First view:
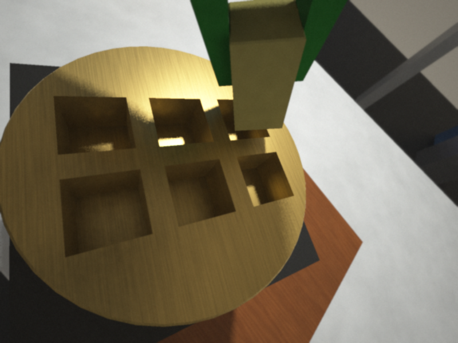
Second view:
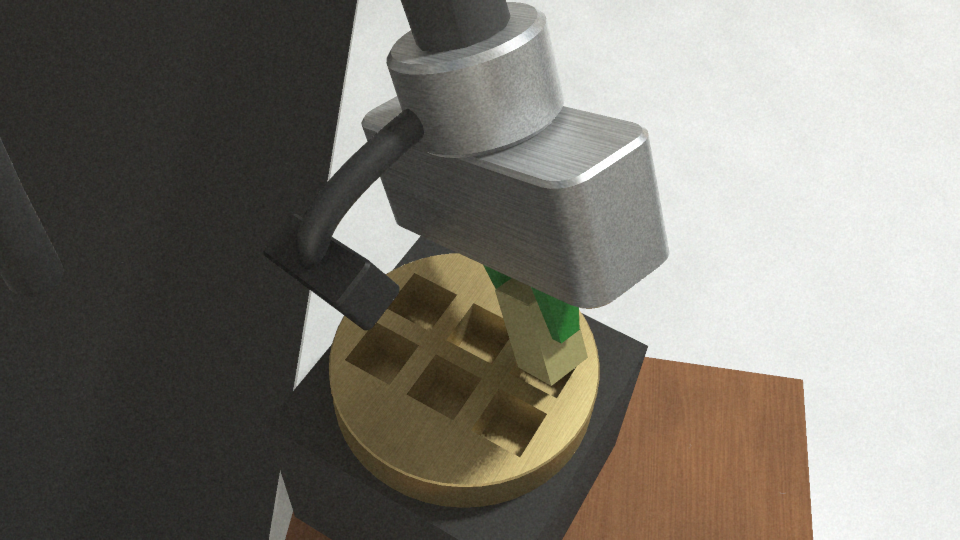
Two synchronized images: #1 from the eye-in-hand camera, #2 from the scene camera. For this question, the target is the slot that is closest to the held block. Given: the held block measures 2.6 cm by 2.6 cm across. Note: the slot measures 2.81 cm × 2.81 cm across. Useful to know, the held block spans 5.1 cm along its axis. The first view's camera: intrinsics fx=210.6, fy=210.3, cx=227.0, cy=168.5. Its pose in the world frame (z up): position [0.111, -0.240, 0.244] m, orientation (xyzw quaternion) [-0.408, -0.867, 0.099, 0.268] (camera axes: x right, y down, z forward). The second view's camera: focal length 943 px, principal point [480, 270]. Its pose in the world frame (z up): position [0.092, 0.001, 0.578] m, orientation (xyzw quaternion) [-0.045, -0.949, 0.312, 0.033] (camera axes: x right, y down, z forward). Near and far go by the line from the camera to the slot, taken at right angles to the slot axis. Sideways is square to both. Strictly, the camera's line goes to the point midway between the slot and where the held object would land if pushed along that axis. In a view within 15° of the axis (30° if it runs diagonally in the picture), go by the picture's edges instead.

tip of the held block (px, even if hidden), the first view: [256, 111]
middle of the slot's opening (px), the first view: [243, 118]
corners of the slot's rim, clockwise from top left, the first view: [216, 99], [254, 99], [270, 136], [230, 140]
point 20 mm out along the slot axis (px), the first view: [260, 95]
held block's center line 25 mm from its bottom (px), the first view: [259, 76]
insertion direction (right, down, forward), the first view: [-0.38, 0.39, 0.84]
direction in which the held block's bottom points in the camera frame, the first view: [0.07, 0.43, 0.90]
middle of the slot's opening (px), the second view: [545, 365]
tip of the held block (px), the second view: [553, 363]
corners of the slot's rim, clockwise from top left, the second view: [535, 334], [581, 358], [556, 398], [509, 373]
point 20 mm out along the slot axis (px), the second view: [549, 345]
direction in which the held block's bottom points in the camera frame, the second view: [0.25, 0.81, 0.52]
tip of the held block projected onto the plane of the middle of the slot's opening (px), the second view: [551, 371]
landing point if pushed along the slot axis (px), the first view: [250, 119]
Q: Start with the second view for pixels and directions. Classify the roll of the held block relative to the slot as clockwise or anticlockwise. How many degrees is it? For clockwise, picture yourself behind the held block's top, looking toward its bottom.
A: 18 degrees clockwise
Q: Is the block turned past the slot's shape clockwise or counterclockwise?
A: clockwise
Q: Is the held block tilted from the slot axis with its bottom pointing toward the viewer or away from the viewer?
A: toward
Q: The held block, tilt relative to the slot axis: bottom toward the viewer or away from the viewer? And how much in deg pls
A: 18 degrees toward
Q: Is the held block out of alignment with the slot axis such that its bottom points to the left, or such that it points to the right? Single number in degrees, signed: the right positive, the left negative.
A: 20
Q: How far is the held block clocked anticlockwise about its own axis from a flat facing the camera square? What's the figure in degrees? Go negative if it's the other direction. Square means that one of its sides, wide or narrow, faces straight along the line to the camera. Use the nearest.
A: 33
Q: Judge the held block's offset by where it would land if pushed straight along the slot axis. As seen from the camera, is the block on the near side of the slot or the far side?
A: near
